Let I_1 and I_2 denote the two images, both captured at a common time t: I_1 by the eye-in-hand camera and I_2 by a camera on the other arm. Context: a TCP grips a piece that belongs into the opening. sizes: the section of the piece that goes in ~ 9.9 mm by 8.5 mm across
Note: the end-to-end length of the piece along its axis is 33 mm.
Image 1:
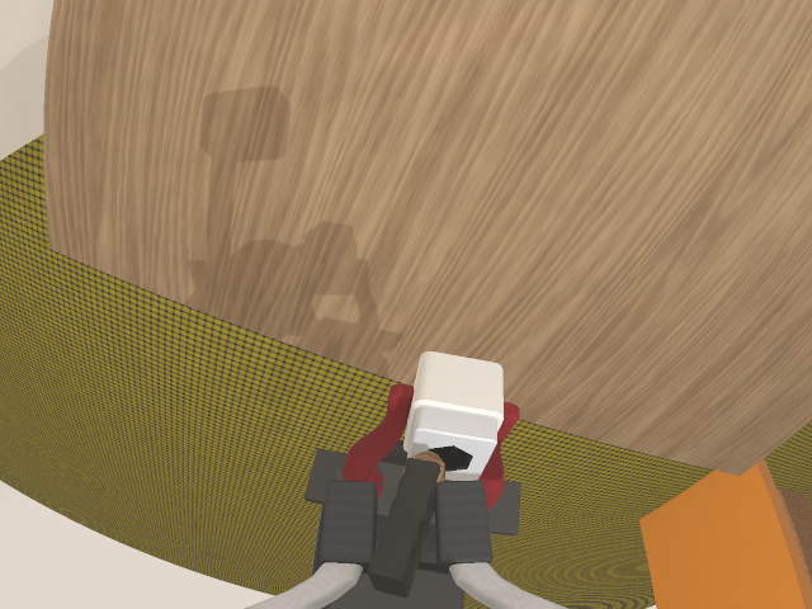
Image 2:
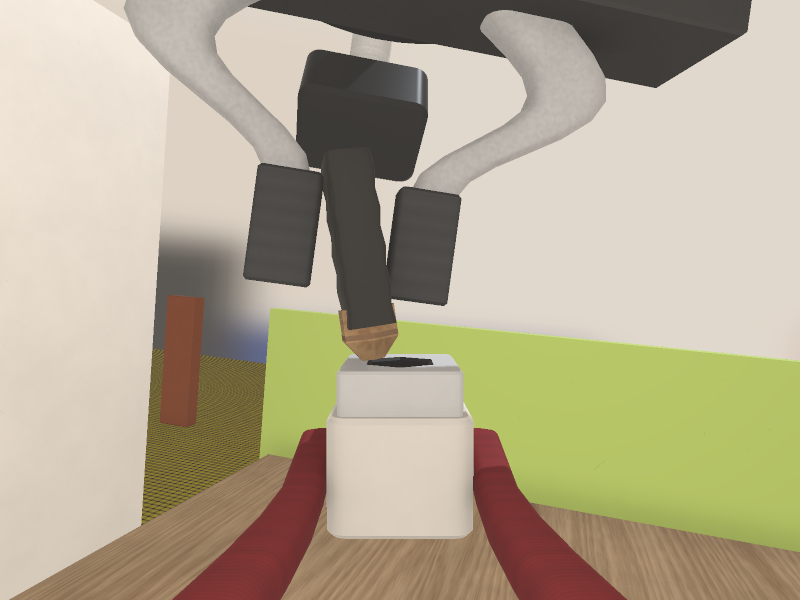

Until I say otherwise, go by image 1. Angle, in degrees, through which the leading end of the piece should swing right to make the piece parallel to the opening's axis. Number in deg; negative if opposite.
-8
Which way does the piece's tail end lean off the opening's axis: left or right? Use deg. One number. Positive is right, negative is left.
-8
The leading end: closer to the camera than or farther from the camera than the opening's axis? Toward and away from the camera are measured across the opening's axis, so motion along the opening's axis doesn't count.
closer
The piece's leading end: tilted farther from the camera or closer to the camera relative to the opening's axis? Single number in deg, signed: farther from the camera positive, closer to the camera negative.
2
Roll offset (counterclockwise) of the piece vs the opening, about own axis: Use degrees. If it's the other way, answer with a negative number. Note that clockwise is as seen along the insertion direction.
13
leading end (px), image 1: (430, 455)
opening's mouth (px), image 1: (448, 459)
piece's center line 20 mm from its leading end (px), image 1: (406, 530)
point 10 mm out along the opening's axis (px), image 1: (444, 496)
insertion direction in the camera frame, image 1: [0.14, -0.61, 0.78]
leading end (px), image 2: (372, 358)
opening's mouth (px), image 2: (400, 361)
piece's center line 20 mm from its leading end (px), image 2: (355, 237)
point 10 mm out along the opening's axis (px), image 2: (400, 300)
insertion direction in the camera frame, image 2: [0.00, 1.00, 0.03]
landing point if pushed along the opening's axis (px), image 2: (372, 361)
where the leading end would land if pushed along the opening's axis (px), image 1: (430, 454)
